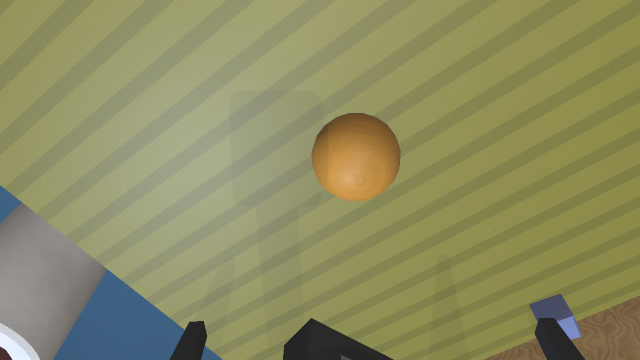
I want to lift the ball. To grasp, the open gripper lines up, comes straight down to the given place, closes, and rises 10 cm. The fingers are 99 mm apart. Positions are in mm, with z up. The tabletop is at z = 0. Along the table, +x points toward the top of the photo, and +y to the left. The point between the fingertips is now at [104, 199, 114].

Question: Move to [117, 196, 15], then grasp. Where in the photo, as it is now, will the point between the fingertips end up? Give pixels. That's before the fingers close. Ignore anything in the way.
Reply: [361, 140]

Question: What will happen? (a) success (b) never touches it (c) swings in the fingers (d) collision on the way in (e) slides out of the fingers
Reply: a

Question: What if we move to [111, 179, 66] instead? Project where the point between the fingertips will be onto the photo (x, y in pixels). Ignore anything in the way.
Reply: [412, 215]

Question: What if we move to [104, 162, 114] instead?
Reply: [494, 328]

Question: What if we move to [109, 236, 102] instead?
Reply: [251, 283]
